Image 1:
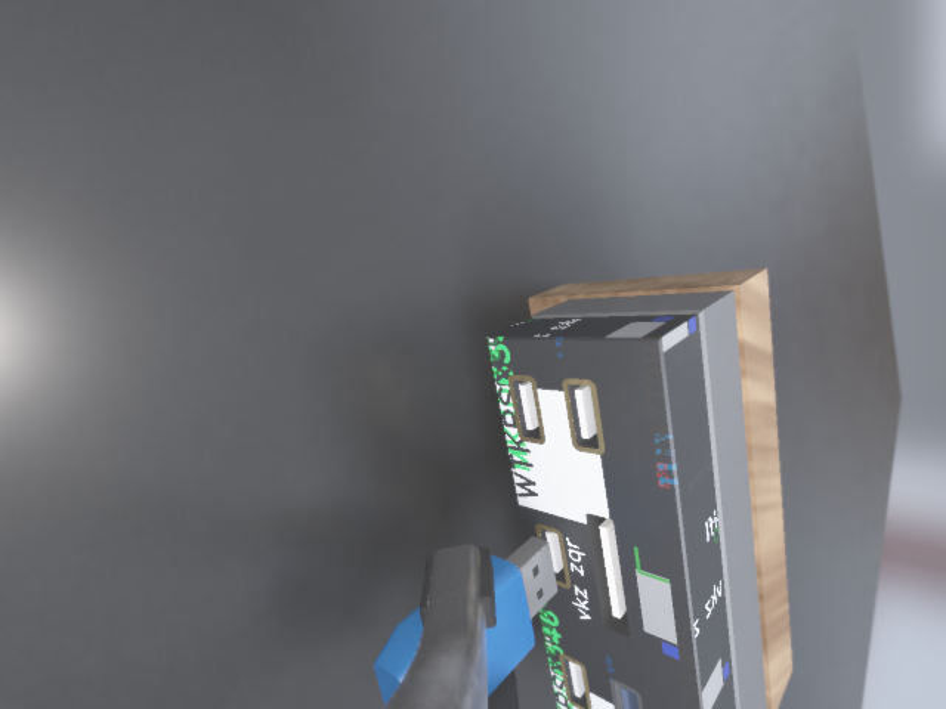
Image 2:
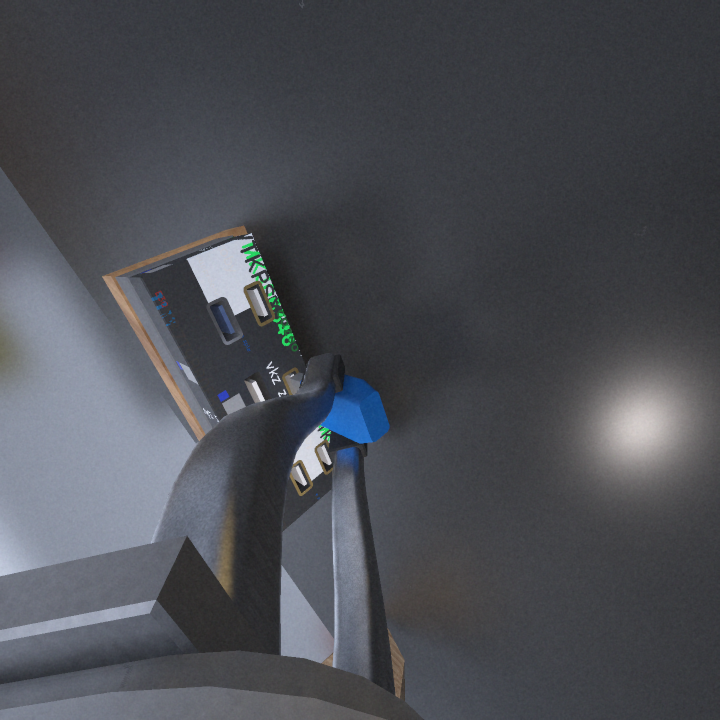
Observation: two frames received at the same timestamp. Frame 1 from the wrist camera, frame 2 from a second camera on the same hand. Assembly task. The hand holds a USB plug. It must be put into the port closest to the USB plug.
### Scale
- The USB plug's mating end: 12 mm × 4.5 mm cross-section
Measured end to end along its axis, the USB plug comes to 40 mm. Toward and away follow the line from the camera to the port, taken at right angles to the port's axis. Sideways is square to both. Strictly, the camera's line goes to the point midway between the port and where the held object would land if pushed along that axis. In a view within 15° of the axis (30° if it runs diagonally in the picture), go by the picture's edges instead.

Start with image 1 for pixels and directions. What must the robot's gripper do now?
It's lined up and straight, so guide it straight in.
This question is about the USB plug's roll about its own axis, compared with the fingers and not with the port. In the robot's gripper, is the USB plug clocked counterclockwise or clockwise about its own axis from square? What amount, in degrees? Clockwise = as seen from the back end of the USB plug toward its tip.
0°
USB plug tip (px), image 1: (545, 563)
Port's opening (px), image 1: (553, 556)
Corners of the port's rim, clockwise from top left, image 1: (539, 528), (557, 533), (566, 584), (548, 577)
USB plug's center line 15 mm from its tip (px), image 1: (499, 607)
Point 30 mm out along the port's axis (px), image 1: (454, 651)
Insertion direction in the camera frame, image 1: [0.67, -0.30, 0.68]
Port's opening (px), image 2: (296, 387)
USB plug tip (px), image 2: (300, 388)
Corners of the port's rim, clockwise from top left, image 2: (284, 376), (295, 370), (306, 397), (296, 404)
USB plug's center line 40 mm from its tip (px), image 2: (374, 416)
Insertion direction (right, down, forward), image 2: [-0.64, -0.15, 0.75]
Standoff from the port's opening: 2.7 mm
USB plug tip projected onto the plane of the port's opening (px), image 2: (296, 387)
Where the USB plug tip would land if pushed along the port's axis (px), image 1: (552, 556)
